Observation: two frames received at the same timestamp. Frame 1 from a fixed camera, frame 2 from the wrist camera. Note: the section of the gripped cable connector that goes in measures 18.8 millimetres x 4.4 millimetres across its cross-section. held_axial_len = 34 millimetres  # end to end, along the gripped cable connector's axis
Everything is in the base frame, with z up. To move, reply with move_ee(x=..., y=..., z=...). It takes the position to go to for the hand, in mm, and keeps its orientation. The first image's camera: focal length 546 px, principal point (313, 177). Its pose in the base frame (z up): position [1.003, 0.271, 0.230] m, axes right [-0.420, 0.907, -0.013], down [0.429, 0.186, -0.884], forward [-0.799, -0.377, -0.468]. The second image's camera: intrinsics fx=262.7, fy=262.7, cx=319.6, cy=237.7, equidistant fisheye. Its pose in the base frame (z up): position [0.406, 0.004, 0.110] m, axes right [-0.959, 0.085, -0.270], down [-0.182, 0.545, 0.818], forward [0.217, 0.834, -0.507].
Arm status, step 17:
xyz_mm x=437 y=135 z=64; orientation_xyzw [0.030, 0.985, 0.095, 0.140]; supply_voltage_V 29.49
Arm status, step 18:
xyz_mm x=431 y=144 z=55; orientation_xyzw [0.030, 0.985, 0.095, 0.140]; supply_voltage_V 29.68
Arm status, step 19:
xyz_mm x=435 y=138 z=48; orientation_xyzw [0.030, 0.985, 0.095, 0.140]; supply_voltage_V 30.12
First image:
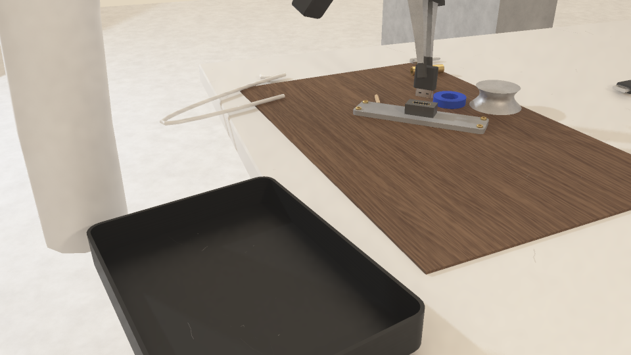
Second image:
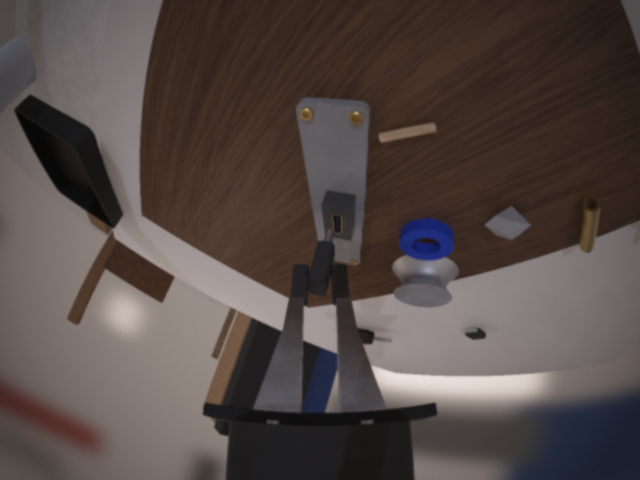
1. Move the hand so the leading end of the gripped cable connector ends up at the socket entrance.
move_ee(x=433, y=136, z=39)
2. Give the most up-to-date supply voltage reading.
30.12 V
